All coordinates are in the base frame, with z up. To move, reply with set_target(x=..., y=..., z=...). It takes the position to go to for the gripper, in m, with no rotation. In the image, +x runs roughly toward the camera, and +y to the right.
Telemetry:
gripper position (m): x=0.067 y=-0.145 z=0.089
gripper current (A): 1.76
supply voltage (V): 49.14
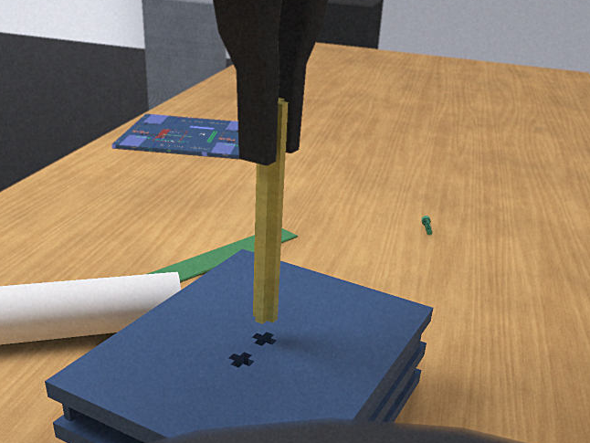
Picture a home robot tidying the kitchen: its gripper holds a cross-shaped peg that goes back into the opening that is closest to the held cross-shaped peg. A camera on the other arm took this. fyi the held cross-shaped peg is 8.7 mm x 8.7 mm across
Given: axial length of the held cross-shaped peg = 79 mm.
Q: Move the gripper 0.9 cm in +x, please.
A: set_target(x=0.076, y=-0.145, z=0.089)
